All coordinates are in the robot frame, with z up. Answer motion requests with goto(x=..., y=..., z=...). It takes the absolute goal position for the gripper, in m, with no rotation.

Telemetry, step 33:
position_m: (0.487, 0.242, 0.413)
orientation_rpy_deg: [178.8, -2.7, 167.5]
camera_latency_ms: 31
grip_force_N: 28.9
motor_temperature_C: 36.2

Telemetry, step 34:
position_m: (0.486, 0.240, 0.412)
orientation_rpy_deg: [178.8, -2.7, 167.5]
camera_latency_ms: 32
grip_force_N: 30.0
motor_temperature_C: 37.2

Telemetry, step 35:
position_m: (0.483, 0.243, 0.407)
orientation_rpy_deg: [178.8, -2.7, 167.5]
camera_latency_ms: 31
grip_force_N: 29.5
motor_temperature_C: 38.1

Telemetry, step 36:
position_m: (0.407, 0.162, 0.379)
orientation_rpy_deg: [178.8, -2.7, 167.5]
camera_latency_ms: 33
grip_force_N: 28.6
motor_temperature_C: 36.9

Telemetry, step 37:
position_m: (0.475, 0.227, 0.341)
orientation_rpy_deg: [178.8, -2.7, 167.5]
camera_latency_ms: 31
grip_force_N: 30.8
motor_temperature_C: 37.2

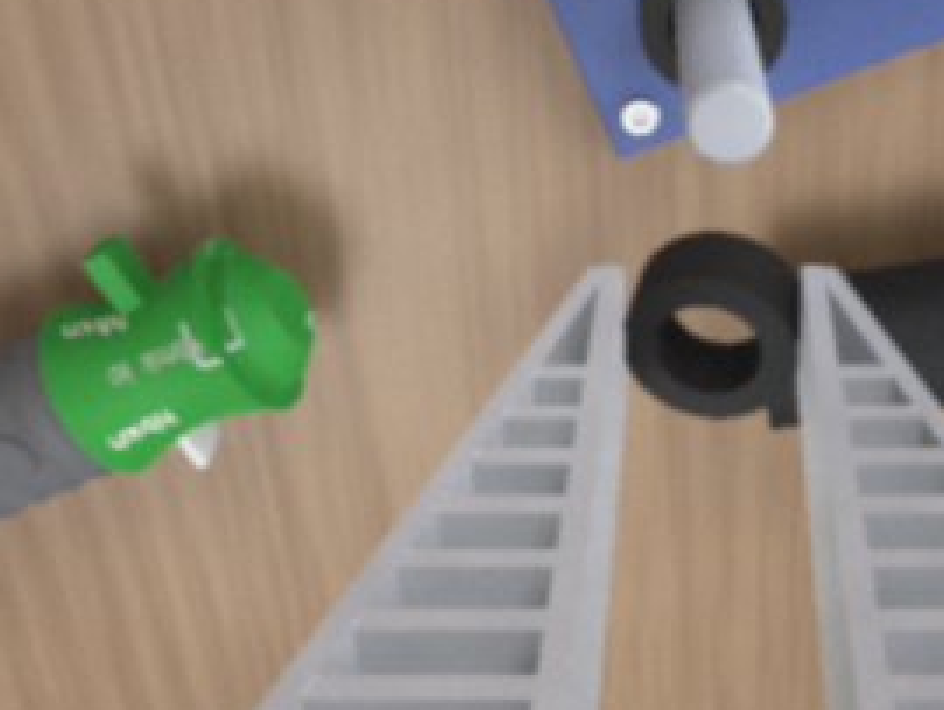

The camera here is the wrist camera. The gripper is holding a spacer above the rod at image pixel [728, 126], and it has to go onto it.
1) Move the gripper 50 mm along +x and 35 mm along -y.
goto(x=0.525, y=0.192, z=0.341)

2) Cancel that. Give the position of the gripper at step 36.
(0.407, 0.162, 0.379)

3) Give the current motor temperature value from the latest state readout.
37.2 C
